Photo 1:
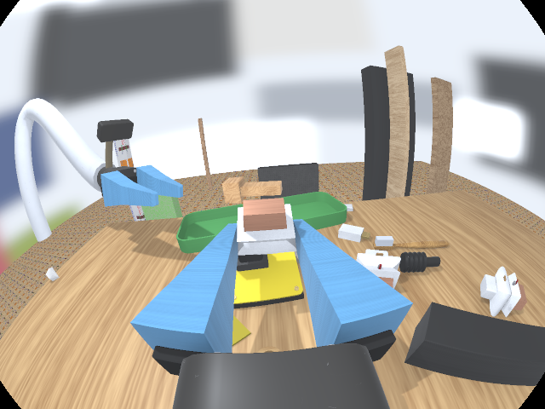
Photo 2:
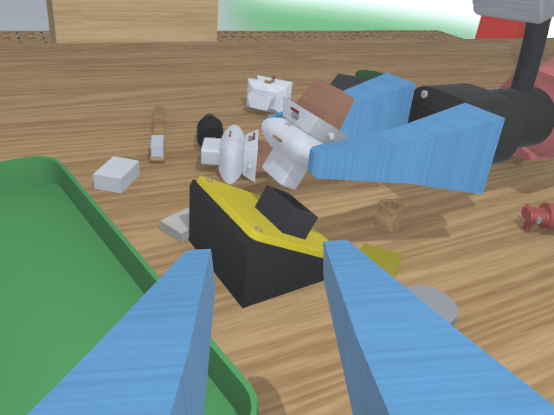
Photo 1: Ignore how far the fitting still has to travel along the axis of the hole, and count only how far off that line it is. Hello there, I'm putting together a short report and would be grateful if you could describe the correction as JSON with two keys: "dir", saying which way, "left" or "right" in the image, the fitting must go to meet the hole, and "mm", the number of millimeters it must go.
{"dir": "left", "mm": 15}
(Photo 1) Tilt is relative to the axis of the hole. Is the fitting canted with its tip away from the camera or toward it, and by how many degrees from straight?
Tip away from the camera, 2°
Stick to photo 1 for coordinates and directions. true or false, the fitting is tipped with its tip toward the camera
false
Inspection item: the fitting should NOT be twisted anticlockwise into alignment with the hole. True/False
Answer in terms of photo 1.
False
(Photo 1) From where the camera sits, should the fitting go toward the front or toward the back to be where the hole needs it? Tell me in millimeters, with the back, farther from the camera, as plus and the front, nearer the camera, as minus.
-2 mm
